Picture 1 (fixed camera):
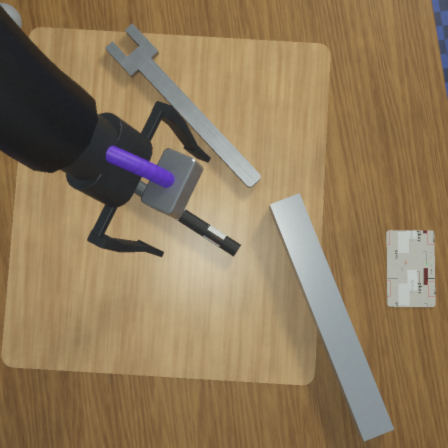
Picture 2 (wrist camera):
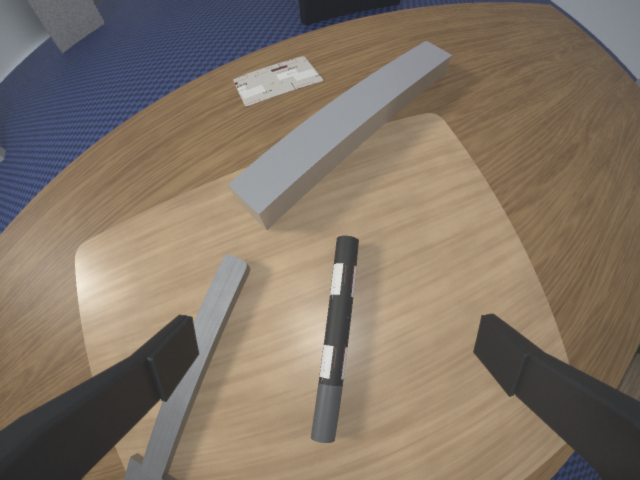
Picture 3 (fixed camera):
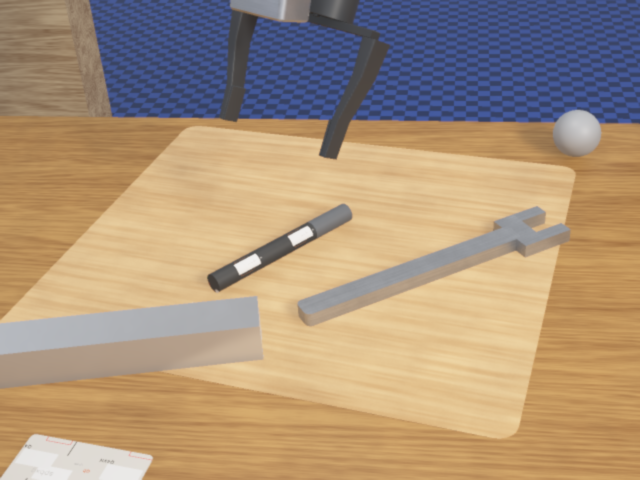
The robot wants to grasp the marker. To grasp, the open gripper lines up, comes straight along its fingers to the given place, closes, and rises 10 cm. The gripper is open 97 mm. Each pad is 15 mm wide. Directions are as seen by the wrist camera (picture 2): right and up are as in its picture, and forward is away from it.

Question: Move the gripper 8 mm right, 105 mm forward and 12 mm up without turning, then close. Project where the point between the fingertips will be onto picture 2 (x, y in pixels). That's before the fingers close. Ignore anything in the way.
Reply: (341, 271)

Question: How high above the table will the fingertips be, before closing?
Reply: 12 mm

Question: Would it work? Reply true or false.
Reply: true

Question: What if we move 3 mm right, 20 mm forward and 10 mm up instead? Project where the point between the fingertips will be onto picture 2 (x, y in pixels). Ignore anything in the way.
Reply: (345, 299)

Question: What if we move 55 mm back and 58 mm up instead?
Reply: (367, 54)

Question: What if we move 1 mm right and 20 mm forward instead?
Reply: (339, 325)

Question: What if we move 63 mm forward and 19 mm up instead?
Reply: (332, 266)

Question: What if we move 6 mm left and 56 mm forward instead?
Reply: (321, 304)

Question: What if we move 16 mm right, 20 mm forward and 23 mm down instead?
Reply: (375, 375)

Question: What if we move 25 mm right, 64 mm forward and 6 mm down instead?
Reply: (378, 312)

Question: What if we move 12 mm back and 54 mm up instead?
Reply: (343, 160)
